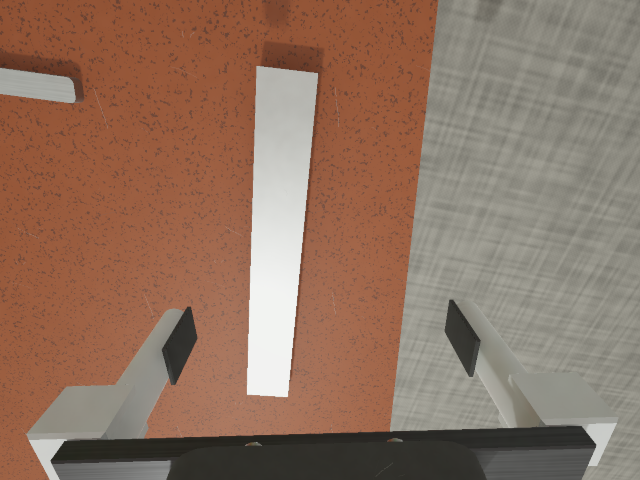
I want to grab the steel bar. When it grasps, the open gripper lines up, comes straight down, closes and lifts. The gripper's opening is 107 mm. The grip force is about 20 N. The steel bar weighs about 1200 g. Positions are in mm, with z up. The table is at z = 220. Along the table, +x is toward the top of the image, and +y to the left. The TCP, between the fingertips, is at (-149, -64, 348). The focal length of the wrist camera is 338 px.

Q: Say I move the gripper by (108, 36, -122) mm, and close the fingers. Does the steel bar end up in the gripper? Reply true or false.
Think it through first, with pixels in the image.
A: Open fingertips: (174, 60) and (344, 56)
Their height above the table: 6 mm
Way in: clear.
The fingers overlap it by 8 mm from their tips.
They only catch its edge, so the first finger pushes it aside.
Answer: false
